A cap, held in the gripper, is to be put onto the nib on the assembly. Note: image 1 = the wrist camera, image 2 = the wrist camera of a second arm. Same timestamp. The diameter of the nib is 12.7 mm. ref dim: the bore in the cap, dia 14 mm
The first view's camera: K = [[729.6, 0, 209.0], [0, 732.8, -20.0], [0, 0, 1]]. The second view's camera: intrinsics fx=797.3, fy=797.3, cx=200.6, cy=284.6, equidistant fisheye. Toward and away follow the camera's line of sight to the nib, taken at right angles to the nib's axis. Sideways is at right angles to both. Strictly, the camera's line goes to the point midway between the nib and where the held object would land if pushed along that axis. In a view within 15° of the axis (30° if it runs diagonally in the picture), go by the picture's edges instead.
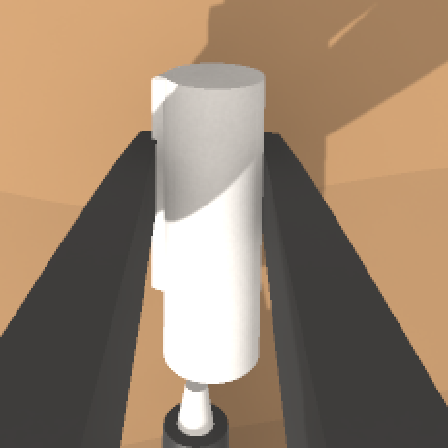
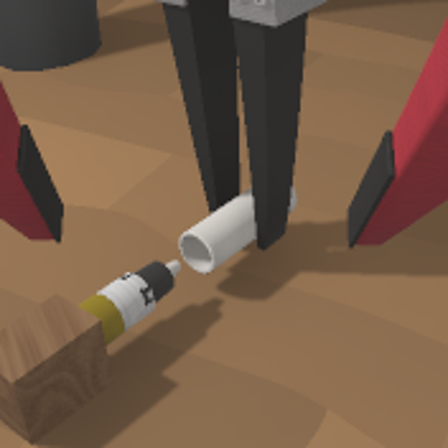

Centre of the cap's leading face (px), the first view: (211, 352)
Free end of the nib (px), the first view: (196, 384)
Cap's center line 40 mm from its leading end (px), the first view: (214, 124)
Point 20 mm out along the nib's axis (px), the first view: (198, 275)
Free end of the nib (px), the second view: (177, 265)
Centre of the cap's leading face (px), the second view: (196, 253)
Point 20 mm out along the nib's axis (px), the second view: (215, 238)
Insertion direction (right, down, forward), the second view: [-0.66, 0.49, -0.56]
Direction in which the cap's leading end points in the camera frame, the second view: [-0.66, 0.50, -0.57]
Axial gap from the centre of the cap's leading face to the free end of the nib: 0.72 cm
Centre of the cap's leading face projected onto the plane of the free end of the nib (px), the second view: (182, 263)
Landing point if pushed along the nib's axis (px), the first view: (210, 391)

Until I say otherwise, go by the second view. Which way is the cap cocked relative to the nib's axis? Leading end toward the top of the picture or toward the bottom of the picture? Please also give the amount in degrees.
Down, 0.2°

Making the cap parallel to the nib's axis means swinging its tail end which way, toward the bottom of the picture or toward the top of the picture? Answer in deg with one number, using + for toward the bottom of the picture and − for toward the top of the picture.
+0.2

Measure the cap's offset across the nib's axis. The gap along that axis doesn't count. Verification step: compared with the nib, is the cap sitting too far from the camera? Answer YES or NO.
NO

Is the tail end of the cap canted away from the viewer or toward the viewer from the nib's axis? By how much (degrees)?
Away, 0.2°

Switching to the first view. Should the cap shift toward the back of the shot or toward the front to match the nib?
Toward the back

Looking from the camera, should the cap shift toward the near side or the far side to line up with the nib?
Far side
